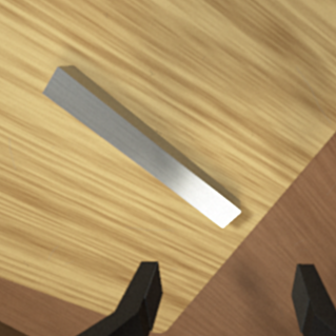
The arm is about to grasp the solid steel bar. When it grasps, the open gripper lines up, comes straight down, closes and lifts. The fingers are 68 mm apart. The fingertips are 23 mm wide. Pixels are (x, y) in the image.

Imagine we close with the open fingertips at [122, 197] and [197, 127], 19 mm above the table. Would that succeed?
No.
